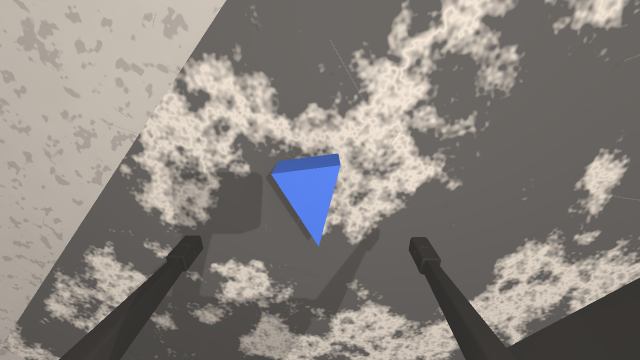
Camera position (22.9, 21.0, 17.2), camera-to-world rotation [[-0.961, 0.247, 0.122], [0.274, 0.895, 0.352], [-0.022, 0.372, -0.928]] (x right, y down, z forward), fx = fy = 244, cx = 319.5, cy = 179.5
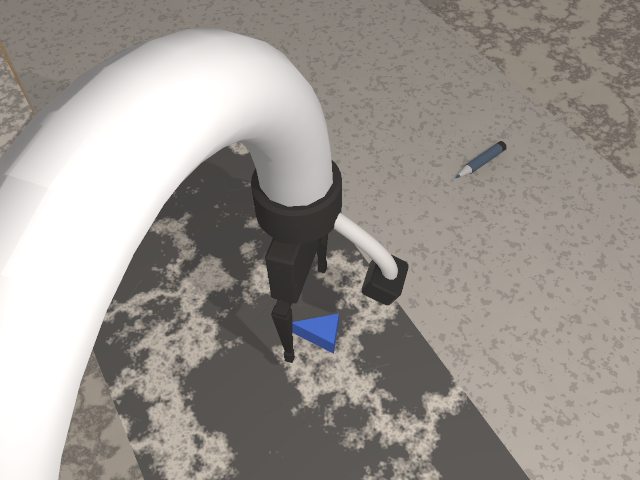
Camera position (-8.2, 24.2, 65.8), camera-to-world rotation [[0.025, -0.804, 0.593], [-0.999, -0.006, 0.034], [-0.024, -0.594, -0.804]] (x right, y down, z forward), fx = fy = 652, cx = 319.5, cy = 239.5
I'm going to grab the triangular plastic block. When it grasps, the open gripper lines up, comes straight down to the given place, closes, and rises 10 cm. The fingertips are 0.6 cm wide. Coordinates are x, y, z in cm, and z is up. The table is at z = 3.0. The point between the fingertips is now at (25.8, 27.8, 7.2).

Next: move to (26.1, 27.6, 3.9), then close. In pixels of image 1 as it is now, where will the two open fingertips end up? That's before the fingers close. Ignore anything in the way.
(221, 209) and (387, 210)

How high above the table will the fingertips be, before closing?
0.9 cm

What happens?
It's held firmly, and lifts cleanly.

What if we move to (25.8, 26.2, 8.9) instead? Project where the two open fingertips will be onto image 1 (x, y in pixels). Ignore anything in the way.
(165, 235) and (416, 238)

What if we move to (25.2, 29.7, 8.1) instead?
(222, 282) and (434, 285)

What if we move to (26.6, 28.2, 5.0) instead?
(210, 228) and (384, 229)

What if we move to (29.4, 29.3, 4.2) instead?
(185, 244) and (342, 246)

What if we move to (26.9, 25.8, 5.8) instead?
(178, 199) and (373, 200)

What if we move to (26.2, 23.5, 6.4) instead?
(162, 159) and (382, 159)
